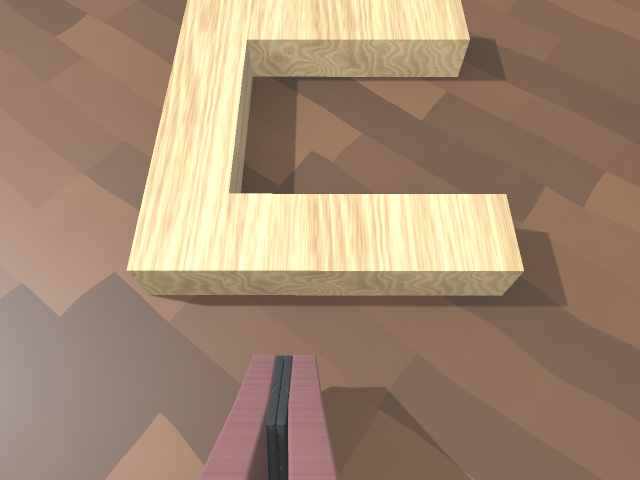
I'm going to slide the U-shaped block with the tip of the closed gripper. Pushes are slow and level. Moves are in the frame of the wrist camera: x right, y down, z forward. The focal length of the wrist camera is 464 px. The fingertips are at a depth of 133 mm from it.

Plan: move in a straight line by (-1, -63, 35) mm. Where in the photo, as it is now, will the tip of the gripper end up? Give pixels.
(290, 182)

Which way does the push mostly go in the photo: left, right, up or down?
up

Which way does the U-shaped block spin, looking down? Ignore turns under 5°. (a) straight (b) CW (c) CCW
a

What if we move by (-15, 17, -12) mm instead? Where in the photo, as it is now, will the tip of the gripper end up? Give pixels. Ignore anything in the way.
(224, 463)

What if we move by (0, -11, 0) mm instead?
(285, 347)

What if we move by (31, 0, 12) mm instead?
(385, 372)

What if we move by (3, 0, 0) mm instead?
(296, 384)

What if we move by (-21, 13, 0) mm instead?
(213, 430)
